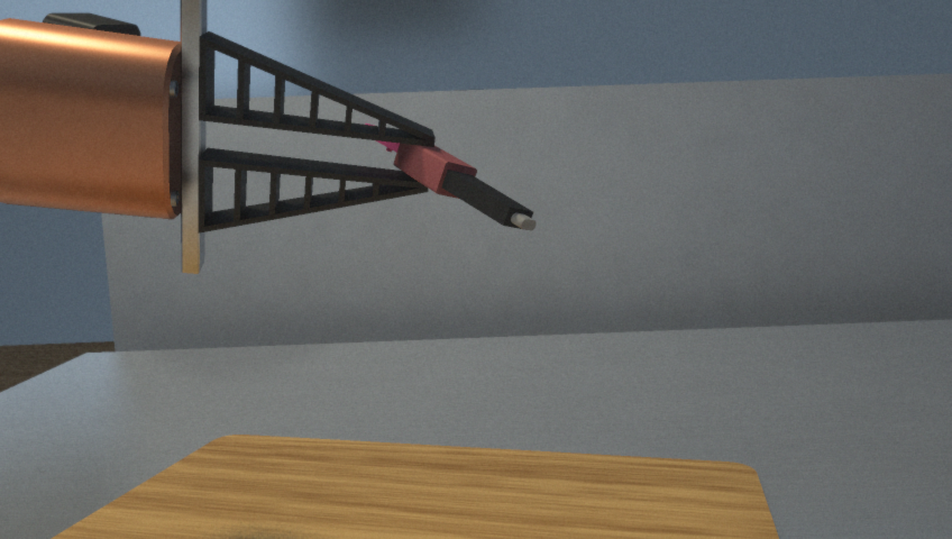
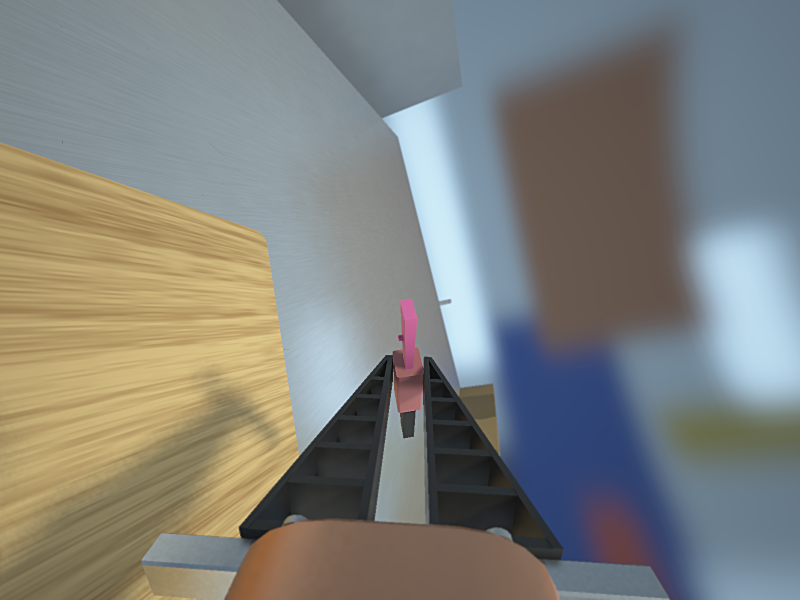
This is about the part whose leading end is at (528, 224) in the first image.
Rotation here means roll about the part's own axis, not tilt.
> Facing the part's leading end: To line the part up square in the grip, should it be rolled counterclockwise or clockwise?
counterclockwise
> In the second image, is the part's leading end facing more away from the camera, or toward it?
away
